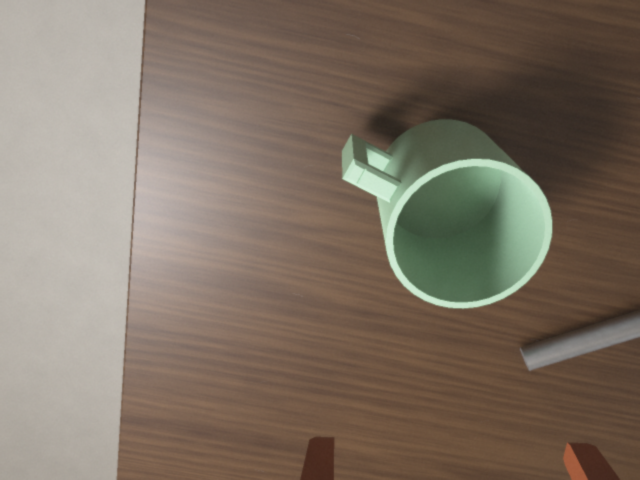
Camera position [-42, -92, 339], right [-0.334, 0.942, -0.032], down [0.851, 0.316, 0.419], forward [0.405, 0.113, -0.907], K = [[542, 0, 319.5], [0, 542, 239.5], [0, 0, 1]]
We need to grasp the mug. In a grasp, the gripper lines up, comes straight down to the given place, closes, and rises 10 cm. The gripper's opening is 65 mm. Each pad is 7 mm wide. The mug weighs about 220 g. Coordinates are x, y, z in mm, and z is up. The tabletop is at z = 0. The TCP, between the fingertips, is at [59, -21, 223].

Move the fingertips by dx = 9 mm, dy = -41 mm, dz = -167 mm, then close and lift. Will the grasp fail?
Yes

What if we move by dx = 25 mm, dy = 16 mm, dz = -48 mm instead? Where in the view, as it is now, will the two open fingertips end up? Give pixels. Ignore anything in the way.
[352, 406] and [522, 410]

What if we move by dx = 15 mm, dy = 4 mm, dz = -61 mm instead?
[331, 357] and [495, 360]
